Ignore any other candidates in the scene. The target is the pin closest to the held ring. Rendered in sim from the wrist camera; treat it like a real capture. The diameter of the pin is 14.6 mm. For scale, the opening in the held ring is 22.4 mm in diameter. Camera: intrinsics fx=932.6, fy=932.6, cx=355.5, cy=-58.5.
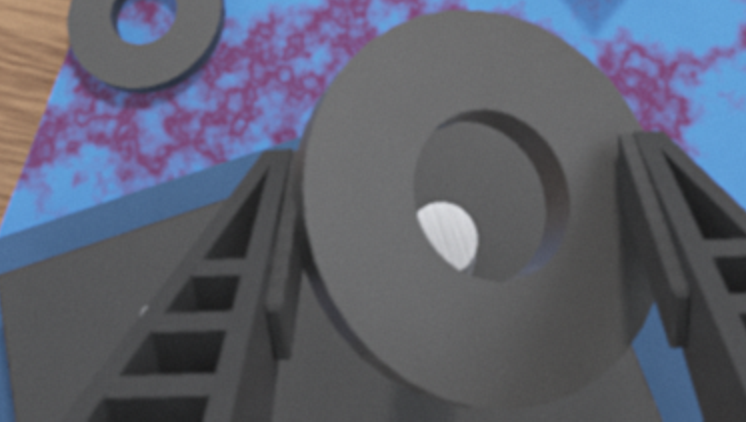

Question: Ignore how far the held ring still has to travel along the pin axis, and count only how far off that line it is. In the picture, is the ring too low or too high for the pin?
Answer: It's too low in the picture.
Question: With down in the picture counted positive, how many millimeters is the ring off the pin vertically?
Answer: 3 mm
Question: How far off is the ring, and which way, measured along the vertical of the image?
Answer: 3 mm toward the bottom
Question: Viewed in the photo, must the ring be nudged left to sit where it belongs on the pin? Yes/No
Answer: Yes
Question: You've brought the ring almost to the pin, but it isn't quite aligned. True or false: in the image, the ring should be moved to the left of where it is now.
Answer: True
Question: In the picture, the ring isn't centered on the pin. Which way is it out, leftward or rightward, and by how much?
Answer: Rightward, 5 mm
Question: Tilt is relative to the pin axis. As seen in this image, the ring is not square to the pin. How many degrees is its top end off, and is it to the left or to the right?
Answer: 22 degrees, to the right
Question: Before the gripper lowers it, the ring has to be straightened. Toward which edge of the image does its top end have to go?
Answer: Left
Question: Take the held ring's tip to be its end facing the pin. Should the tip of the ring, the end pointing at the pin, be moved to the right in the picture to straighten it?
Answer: Yes
